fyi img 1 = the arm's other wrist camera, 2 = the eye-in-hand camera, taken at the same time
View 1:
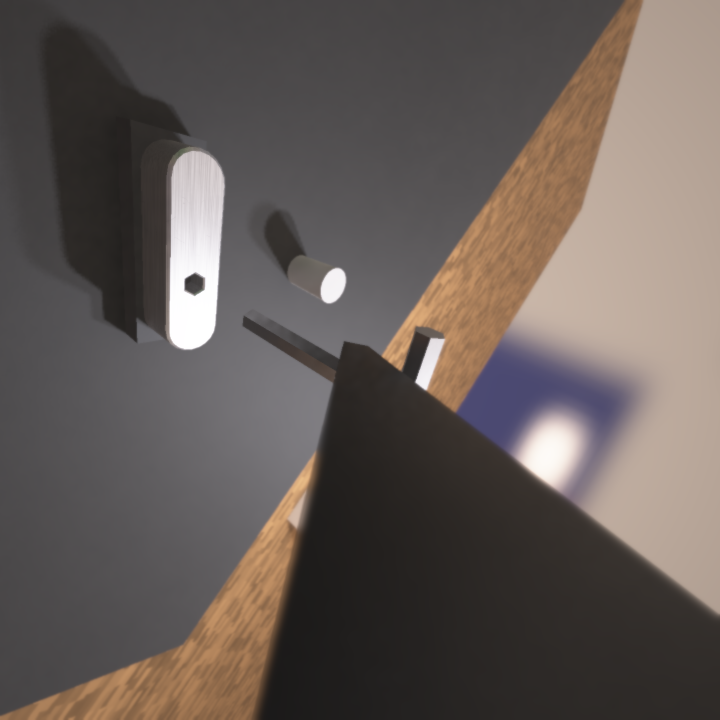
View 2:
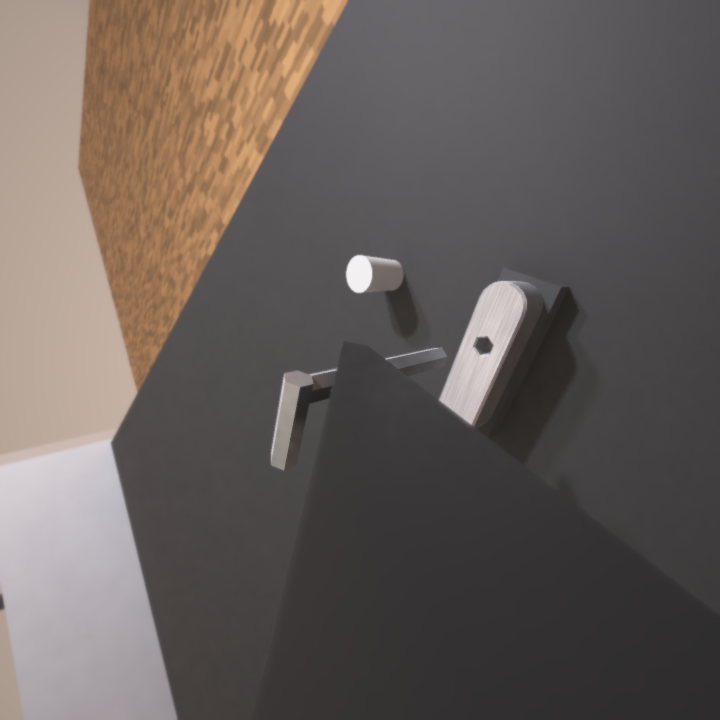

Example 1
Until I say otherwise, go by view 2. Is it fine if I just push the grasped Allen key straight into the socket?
Yes. It's lined up and straight, so slide it straight in.

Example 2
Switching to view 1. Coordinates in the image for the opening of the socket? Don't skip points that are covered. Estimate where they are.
(194, 284)

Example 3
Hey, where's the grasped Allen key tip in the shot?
(250, 318)

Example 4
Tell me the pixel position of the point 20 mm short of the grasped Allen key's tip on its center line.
(290, 342)

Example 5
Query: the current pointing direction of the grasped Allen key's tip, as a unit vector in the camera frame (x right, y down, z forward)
[-0.77, -0.43, 0.48]

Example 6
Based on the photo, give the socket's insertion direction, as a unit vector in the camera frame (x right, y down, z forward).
[-0.77, -0.43, 0.48]

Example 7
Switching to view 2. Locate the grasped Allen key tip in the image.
(439, 356)

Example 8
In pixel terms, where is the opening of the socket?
(483, 346)

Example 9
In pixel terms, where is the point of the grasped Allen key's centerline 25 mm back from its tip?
(395, 367)

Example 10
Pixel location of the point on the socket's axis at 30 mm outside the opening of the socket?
(445, 355)

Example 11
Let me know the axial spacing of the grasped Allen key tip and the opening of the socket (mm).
34.8

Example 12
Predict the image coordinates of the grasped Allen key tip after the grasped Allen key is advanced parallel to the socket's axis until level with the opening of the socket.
(483, 346)

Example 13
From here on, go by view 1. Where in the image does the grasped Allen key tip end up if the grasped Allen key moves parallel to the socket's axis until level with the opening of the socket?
(194, 285)

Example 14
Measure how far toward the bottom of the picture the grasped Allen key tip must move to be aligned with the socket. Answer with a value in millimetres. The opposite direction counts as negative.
-0.3
